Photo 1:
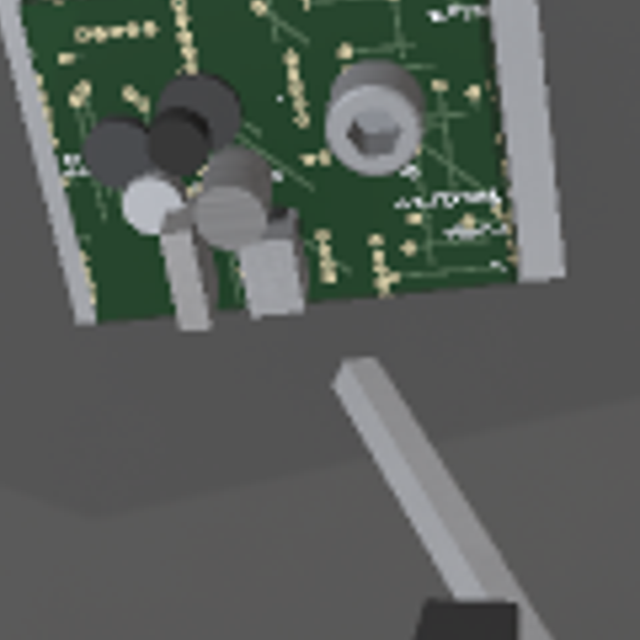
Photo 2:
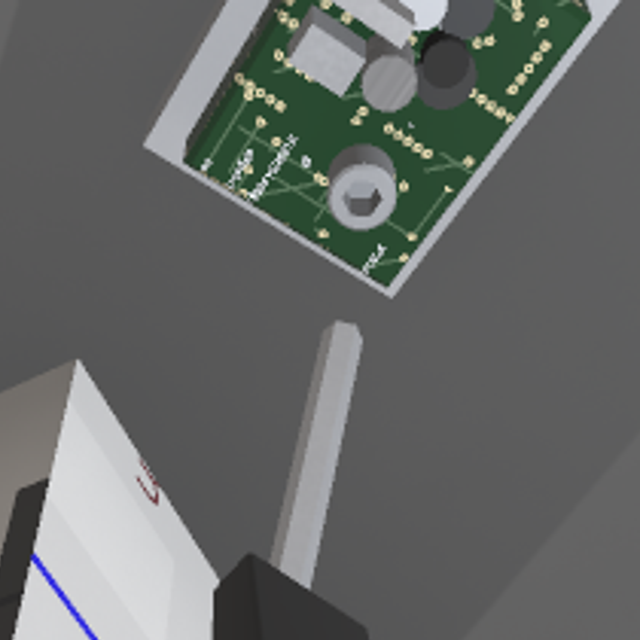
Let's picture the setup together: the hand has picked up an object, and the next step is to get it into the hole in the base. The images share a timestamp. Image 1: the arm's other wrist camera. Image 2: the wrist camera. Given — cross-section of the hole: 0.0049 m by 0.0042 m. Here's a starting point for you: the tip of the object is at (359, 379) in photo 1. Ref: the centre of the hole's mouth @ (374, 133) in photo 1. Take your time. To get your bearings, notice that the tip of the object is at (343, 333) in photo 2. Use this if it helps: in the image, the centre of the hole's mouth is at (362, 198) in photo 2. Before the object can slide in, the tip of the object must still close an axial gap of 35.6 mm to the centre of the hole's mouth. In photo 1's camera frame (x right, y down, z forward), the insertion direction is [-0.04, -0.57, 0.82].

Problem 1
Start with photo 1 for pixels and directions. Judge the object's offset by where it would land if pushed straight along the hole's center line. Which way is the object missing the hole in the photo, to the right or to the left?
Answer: It's missing it to the right.
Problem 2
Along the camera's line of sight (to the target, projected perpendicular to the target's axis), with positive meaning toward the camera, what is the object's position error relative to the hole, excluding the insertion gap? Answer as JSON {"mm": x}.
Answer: {"mm": -3}
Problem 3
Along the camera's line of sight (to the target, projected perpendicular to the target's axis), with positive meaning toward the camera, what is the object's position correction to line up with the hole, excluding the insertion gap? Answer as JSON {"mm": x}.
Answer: {"mm": 3}
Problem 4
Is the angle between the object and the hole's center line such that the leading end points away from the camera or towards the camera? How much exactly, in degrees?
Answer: 5° away
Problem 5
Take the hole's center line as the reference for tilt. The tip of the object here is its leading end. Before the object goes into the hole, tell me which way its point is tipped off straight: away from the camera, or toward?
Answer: Away
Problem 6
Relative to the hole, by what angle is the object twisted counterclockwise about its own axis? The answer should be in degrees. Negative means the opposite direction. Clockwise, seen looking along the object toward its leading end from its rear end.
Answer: -6
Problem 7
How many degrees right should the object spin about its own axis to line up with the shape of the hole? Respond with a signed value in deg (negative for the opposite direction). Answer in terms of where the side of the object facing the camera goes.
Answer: -6
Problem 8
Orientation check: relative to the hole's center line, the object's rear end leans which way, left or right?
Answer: right
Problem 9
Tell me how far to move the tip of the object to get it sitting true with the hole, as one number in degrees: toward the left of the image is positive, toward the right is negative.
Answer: -18°
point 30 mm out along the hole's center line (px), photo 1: (357, 302)
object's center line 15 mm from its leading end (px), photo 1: (420, 479)
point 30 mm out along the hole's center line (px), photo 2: (367, 323)
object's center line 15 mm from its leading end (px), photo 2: (318, 445)
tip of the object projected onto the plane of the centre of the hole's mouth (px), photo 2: (340, 184)
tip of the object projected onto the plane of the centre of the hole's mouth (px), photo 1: (378, 168)
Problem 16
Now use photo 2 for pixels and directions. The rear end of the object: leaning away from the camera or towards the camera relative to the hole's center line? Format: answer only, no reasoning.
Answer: away
